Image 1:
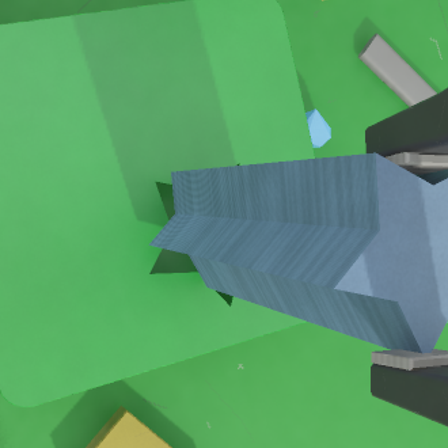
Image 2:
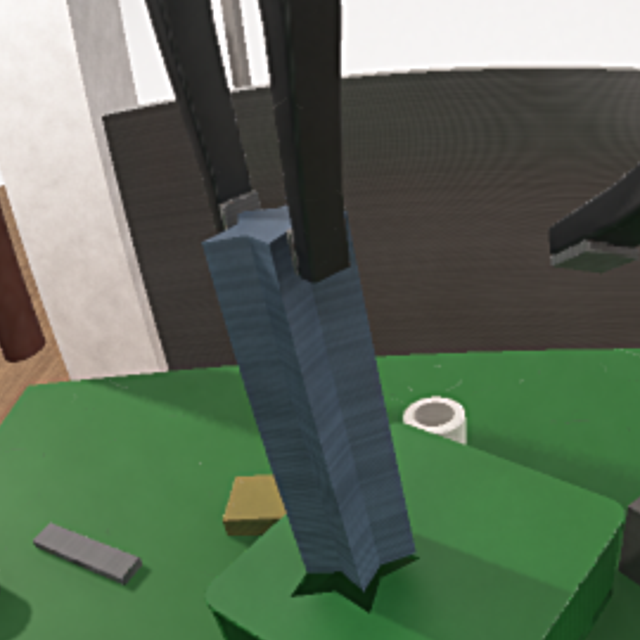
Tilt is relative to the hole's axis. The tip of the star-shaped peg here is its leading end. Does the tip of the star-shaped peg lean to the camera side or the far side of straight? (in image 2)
It leans to the camera side, by 4°.

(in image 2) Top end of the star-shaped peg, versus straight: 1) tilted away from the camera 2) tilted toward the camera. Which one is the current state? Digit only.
1

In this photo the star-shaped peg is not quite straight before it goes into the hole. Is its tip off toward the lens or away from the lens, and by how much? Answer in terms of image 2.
Toward the lens, 4°

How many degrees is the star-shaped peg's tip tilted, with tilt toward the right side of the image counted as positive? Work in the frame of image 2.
3°

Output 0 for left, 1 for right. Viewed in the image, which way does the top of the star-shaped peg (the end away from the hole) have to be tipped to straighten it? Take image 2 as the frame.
1

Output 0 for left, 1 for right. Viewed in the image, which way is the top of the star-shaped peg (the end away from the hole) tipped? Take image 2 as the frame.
0

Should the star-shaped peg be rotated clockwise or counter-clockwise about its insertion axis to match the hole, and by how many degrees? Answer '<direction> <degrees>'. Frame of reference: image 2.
counter-clockwise 13

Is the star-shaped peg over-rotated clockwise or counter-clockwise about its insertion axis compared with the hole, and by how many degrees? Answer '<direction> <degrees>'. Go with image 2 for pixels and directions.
clockwise 13

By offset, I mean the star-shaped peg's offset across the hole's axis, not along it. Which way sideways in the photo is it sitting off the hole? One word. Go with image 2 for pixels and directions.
right
